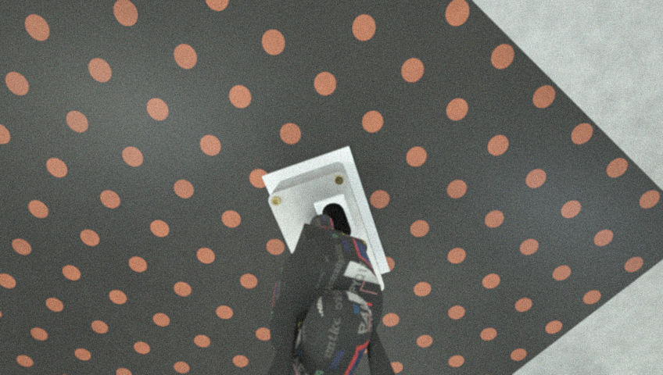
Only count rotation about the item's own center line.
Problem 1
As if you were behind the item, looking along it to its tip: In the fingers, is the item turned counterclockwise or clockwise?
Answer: clockwise

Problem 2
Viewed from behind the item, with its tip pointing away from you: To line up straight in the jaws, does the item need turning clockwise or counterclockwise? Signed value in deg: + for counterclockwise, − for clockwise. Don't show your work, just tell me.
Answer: +20

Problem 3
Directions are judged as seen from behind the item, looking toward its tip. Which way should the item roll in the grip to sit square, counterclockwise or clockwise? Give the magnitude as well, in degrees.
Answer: 20 degrees counterclockwise

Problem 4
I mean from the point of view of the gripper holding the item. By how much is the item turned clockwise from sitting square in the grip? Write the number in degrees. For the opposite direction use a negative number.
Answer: +20
